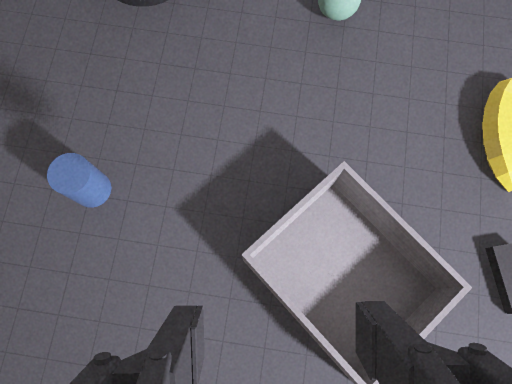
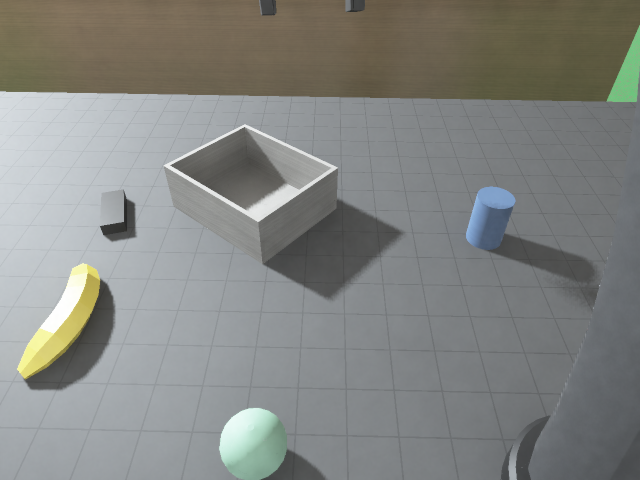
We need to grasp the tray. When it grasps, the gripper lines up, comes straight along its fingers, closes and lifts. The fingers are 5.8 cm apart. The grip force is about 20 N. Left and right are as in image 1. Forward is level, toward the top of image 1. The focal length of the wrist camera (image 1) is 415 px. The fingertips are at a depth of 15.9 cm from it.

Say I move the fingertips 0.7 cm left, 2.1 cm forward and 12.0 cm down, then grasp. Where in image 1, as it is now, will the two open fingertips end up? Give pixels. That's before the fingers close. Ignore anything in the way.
(215, 284) and (301, 282)

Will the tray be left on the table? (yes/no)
yes

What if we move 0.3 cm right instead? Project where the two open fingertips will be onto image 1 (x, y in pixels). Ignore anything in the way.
(210, 330) and (362, 326)

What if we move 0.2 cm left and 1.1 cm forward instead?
(200, 300) and (349, 297)
